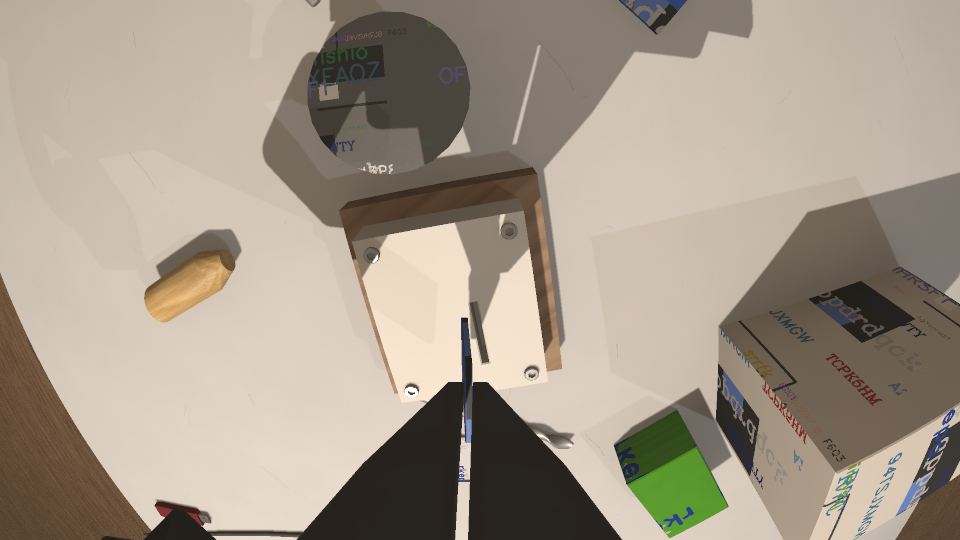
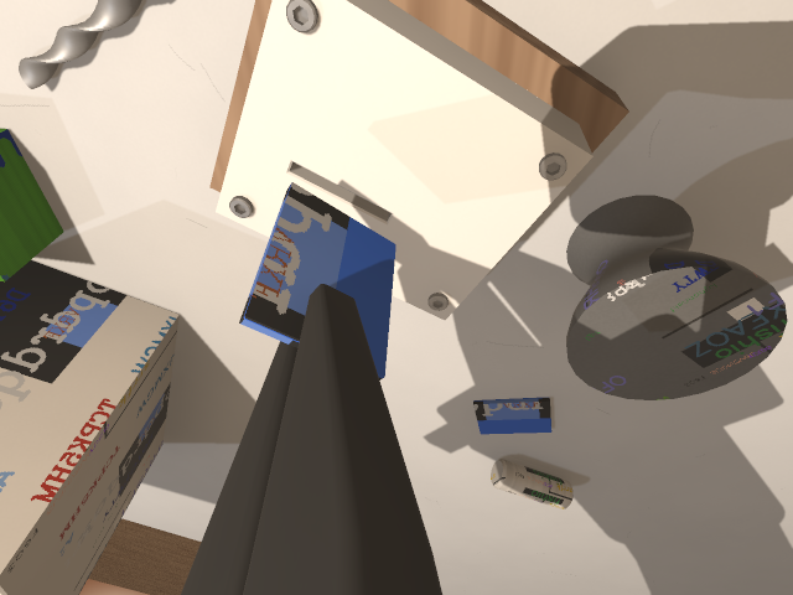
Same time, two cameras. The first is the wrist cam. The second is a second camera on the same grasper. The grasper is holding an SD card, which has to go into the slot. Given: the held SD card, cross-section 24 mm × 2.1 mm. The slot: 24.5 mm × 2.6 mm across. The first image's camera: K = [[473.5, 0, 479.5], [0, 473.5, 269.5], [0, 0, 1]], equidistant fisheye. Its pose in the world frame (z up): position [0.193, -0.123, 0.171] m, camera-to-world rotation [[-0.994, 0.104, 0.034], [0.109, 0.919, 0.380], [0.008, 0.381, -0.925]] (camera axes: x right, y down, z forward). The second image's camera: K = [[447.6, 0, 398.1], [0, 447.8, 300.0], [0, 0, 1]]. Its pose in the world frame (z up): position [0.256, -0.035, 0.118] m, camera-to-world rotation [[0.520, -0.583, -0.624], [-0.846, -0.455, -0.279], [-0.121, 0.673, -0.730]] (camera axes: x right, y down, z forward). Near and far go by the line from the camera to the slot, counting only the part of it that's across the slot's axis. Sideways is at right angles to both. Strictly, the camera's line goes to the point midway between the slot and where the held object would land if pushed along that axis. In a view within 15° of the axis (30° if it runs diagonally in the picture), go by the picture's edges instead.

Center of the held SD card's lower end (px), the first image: (464, 352)
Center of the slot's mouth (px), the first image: (479, 334)
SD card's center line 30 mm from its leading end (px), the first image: (468, 401)
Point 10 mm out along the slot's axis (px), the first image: (479, 349)
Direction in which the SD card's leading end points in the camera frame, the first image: [-0.06, -0.26, 0.96]
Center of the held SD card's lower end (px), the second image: (344, 217)
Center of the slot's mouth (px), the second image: (341, 193)
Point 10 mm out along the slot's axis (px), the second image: (331, 217)
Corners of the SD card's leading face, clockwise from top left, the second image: (292, 181), (396, 243), (390, 249), (287, 188)
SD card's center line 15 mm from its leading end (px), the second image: (333, 272)
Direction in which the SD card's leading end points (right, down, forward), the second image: [0.05, -0.76, 0.65]
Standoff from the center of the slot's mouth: 14.2 mm
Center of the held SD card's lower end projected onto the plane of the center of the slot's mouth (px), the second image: (358, 183)
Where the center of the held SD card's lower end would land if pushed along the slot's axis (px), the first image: (465, 330)
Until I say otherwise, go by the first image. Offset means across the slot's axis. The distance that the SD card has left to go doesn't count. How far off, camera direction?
1.3 mm too close to the camera.
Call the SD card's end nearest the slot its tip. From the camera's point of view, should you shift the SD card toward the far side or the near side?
The far side
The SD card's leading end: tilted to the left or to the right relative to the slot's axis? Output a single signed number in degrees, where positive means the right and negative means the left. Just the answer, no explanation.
-2.8
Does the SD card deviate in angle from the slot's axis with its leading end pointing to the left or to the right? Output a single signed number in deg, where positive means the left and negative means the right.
2.8
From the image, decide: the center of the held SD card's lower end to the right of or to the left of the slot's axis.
Left
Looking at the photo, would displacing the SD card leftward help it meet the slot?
No
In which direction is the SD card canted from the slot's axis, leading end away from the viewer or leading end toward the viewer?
Away
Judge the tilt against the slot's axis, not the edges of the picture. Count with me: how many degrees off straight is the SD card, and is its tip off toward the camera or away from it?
7.2 degrees, away from the camera.
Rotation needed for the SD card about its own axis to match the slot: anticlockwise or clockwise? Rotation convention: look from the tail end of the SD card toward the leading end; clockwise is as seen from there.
Anticlockwise
